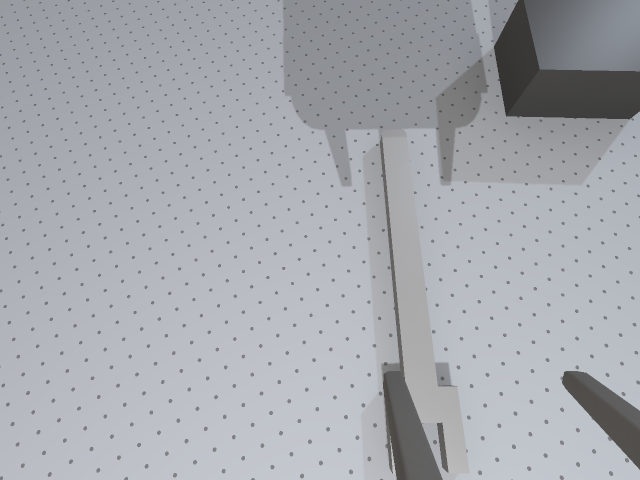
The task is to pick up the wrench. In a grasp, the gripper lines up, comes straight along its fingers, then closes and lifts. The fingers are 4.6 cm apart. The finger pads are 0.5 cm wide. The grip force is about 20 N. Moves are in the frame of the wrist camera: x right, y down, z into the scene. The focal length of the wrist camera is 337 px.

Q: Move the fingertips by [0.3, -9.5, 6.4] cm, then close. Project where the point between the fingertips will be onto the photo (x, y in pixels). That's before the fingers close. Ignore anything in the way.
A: [423, 122]

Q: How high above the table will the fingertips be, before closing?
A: 5.2 cm

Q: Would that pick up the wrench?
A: No.

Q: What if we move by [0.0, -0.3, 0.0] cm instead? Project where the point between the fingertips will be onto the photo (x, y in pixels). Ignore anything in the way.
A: [481, 368]

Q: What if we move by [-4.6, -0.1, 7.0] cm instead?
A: [321, 317]
